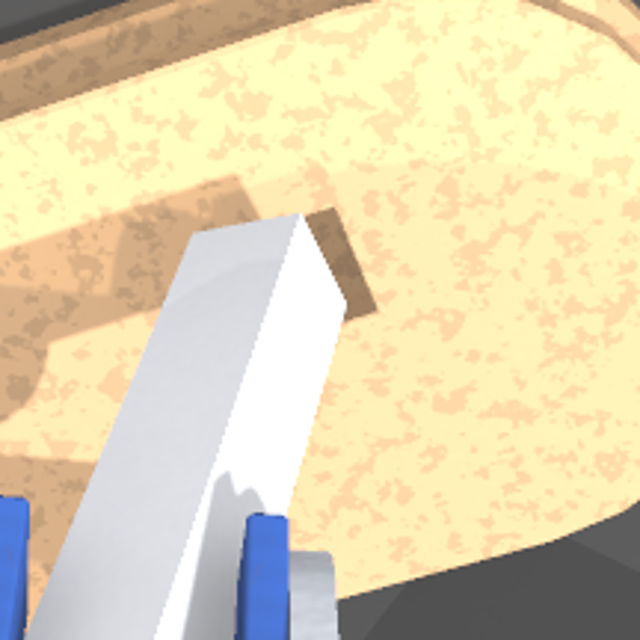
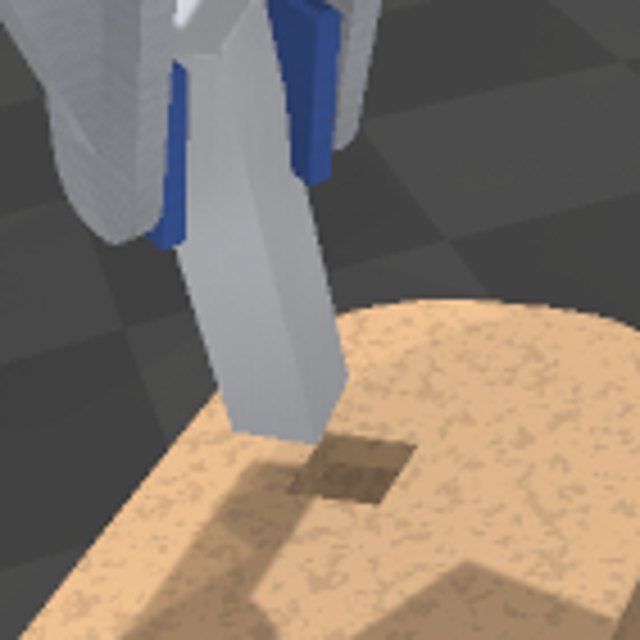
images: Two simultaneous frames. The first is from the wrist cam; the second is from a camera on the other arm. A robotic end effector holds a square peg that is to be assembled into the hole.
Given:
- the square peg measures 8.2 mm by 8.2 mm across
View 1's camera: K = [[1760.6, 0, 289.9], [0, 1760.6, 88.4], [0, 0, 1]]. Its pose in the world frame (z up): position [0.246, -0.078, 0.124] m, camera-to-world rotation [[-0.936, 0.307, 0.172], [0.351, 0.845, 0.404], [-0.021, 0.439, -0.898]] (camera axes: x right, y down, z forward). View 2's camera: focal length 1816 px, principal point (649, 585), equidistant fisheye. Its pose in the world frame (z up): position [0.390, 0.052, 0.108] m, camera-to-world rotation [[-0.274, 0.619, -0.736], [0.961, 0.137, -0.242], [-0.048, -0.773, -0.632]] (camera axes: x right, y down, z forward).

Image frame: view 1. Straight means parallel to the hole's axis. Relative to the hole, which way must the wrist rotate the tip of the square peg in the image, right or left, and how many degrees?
Left, 11 degrees
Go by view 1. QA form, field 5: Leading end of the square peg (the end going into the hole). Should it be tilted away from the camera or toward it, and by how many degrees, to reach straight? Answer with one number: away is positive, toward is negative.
10°
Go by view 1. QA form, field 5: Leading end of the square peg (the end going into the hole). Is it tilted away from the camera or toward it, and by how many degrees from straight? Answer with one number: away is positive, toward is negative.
-10°
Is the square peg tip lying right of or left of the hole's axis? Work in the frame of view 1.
left
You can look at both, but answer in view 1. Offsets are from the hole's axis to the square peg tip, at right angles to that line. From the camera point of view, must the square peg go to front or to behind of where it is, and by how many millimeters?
To behind, 4.7 mm
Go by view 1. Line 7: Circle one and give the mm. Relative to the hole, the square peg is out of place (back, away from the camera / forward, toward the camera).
Forward, toward the camera, 4.7 mm
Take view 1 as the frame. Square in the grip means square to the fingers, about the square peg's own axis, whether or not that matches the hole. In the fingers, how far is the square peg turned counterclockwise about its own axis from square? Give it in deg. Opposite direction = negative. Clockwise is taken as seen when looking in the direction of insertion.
+29
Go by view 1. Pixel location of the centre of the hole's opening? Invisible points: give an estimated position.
(295, 280)
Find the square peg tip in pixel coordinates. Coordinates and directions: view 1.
(270, 266)
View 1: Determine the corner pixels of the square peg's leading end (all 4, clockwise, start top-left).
(193, 230), (302, 209), (347, 301), (241, 319)
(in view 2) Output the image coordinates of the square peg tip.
(291, 406)
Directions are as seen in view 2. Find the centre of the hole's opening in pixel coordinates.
(350, 467)
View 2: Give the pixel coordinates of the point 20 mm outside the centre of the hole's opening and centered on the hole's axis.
(317, 273)
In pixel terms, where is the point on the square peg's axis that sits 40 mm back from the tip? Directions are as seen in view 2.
(197, 49)
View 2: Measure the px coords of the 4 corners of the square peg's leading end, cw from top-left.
(266, 366), (349, 379), (318, 448), (233, 434)
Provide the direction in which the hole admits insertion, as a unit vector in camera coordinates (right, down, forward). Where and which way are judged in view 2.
[0.05, 0.77, 0.63]
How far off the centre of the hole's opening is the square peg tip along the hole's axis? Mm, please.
5.8 mm
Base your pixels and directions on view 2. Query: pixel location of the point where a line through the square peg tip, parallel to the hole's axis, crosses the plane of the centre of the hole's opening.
(302, 459)
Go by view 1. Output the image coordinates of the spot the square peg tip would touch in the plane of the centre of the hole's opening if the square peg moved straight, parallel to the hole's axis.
(273, 222)
